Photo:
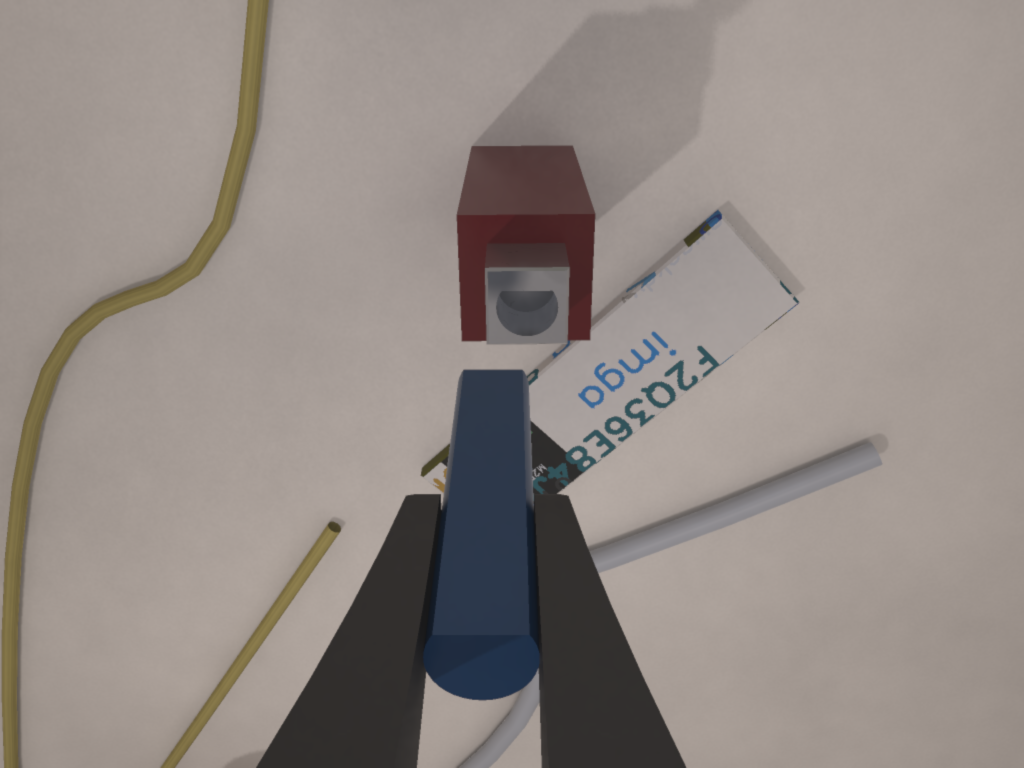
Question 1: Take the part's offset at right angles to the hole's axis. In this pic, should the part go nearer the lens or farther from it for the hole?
Nearer
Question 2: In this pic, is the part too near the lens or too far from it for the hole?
Too far
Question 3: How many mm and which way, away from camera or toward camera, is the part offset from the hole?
2.2 mm away from the camera.
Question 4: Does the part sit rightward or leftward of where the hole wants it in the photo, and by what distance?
Leftward, 4.6 mm
